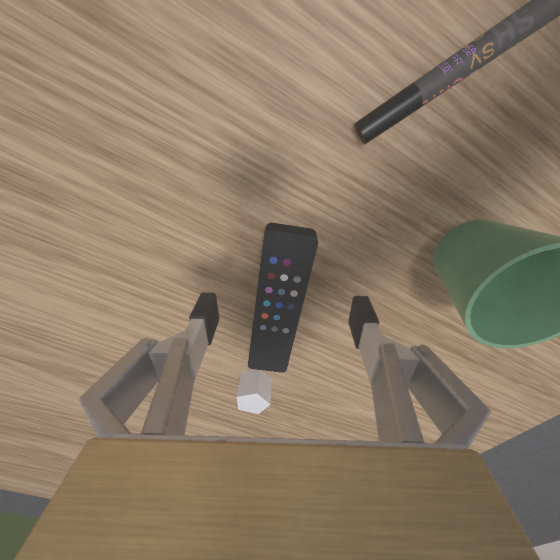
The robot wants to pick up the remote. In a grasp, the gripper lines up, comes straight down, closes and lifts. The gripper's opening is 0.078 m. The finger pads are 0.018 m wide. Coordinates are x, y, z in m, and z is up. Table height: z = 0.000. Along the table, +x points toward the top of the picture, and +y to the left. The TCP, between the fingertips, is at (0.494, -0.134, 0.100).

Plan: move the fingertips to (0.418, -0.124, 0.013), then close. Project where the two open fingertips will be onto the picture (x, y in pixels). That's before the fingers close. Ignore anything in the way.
(236, 312) and (312, 313)

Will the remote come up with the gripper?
Yes.
